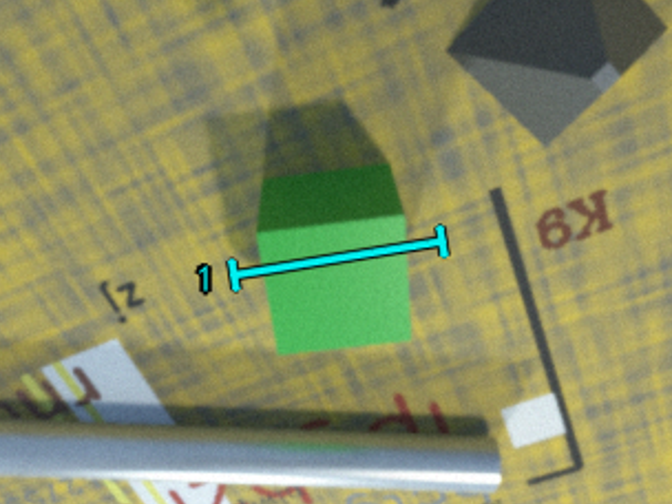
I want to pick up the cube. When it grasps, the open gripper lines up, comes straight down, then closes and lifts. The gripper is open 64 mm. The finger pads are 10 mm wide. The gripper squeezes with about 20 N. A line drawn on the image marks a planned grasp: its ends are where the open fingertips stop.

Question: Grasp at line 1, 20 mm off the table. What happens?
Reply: It's held firmly, and lifts cleanly.
